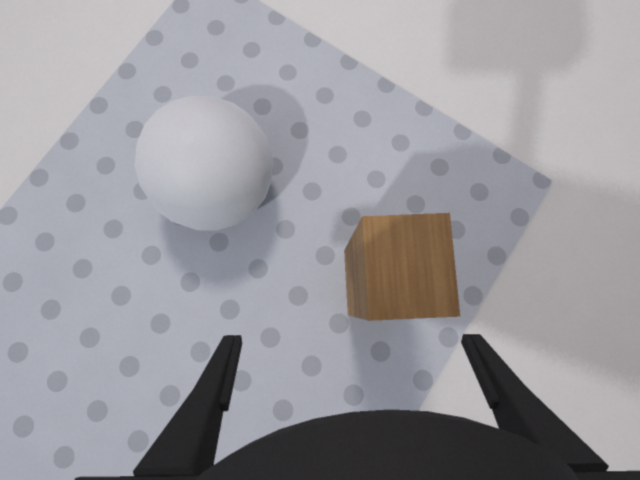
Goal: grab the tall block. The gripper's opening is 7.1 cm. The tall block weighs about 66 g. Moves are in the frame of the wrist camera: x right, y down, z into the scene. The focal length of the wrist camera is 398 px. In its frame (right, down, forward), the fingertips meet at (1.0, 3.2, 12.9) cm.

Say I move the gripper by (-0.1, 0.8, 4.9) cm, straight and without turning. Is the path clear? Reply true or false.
true

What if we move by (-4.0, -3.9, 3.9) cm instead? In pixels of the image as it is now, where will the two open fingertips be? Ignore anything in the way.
(164, 223) and (333, 223)
